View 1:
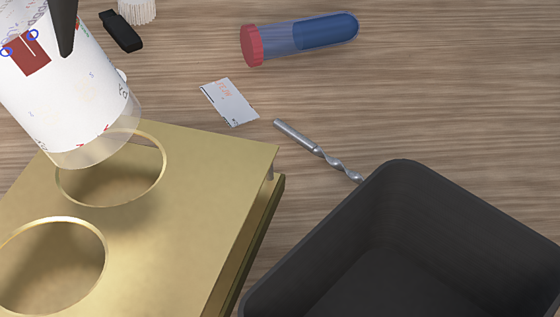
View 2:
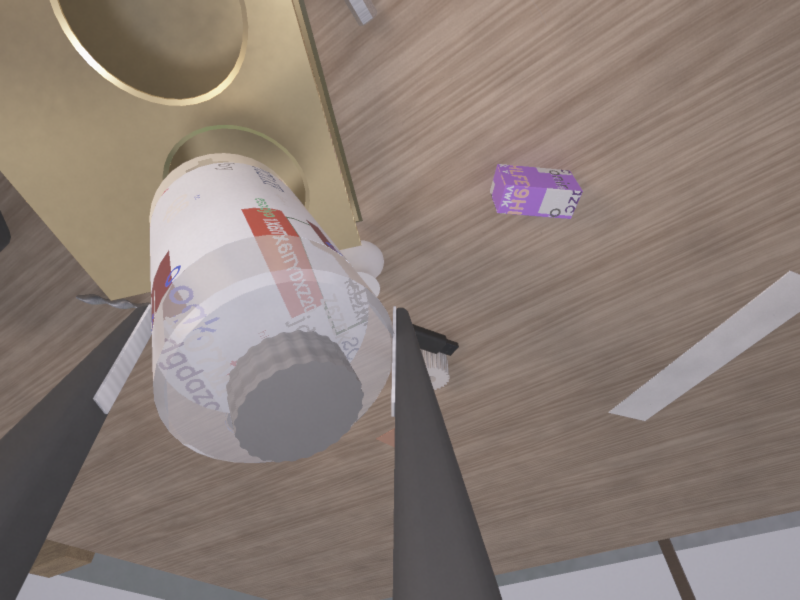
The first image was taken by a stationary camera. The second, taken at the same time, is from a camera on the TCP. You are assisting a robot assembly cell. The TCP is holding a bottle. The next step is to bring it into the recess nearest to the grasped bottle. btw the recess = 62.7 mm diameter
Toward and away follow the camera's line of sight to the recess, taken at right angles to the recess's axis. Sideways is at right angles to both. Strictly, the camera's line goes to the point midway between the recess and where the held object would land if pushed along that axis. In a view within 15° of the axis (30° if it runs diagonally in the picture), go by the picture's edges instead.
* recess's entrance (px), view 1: [111, 165]
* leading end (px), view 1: [97, 132]
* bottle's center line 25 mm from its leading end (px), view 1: [73, 101]
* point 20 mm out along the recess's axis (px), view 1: [104, 141]
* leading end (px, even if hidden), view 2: [228, 223]
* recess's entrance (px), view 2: [238, 194]
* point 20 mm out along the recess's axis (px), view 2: [233, 217]
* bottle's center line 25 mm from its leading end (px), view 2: [237, 246]
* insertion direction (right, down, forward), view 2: [-0.12, -0.68, 0.73]
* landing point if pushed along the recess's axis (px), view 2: [237, 188]
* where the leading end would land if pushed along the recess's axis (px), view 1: [107, 169]
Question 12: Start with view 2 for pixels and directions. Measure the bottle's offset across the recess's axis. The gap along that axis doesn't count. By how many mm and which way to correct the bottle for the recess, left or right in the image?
1.2 mm right
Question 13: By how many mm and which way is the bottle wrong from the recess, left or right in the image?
1.2 mm left
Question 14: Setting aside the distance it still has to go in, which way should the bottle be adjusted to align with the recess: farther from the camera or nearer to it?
Farther
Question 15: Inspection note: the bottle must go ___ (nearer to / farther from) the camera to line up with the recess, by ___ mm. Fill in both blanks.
Farther from, 2.8 mm
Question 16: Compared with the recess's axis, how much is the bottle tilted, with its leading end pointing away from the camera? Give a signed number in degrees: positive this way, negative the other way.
+16
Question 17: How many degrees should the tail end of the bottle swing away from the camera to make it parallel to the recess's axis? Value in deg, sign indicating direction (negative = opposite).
+16
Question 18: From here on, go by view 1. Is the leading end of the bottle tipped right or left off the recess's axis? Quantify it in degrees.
19° right
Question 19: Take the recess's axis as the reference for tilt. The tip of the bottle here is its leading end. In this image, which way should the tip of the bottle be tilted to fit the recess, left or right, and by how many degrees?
Left, 19 degrees
